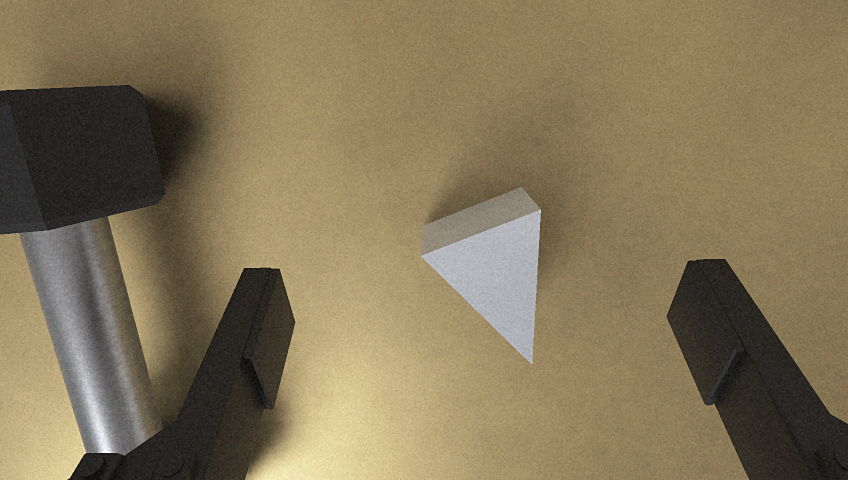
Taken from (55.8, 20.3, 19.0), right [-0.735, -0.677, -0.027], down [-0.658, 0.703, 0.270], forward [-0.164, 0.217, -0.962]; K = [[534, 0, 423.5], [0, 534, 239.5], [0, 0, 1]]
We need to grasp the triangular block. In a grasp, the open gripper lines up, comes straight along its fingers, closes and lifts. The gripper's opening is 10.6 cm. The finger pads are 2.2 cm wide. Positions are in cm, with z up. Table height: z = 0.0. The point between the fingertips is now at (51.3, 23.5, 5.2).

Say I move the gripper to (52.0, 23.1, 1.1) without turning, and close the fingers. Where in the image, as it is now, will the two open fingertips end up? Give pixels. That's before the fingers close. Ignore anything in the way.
(313, 231) and (621, 225)

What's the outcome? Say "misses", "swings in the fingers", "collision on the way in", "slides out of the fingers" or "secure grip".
secure grip
